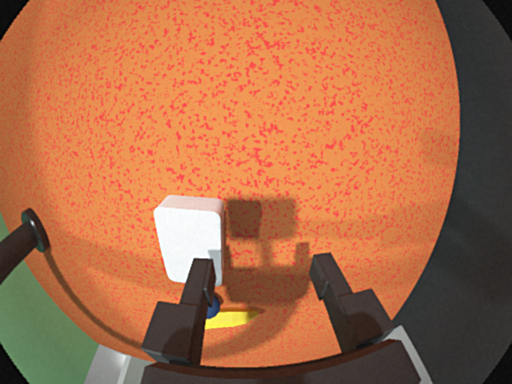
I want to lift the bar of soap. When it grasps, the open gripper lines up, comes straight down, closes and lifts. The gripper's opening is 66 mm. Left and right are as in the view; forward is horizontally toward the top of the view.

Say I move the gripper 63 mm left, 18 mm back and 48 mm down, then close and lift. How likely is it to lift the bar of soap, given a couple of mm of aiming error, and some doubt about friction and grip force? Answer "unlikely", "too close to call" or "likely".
likely
